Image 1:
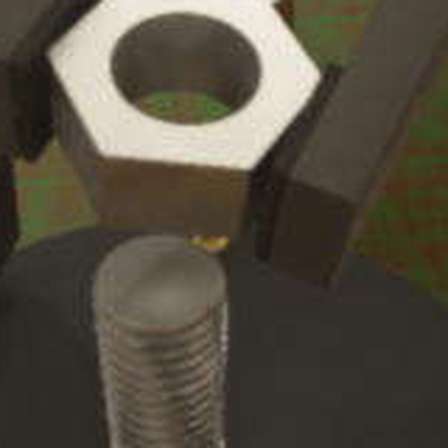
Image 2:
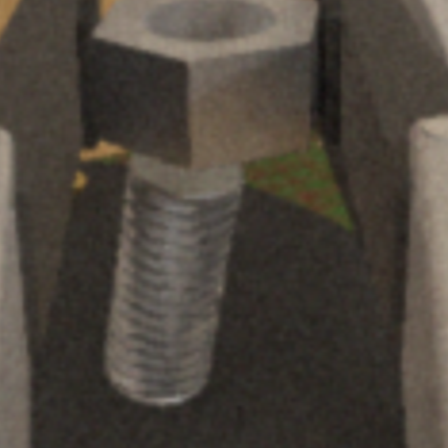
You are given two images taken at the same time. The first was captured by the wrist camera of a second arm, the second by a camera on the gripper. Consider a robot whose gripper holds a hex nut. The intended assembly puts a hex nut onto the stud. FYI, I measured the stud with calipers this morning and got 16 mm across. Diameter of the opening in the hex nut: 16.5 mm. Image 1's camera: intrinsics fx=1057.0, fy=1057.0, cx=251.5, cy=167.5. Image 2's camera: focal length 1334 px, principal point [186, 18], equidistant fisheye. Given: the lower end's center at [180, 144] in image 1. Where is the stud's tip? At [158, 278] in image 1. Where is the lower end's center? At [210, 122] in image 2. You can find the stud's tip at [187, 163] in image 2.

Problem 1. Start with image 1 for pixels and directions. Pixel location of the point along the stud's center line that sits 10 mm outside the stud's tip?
[155, 217]

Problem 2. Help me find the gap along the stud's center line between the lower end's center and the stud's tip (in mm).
12.8 mm

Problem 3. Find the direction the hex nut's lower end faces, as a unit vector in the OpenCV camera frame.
[-0.10, 0.60, 0.80]

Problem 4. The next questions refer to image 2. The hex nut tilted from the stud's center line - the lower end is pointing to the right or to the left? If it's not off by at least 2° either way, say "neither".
right

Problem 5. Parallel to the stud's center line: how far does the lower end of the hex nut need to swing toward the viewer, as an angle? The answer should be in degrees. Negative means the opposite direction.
-8

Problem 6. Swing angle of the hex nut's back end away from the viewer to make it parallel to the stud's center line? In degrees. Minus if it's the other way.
-8

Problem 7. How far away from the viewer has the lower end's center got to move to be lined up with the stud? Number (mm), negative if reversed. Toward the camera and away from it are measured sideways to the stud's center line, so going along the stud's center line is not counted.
9.6

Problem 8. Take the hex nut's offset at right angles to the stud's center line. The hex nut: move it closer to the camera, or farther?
Farther

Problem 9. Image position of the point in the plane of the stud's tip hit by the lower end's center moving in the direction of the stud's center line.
[197, 206]

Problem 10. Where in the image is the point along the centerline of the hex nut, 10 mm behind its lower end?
[209, 46]

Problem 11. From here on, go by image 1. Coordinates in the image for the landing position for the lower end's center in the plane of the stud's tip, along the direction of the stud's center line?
[182, 222]

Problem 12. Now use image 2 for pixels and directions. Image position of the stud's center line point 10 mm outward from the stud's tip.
[197, 100]

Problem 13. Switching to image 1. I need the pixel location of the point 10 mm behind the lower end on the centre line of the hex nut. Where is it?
[184, 88]

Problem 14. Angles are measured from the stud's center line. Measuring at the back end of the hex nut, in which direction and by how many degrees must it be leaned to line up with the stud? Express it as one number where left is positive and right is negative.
+4°
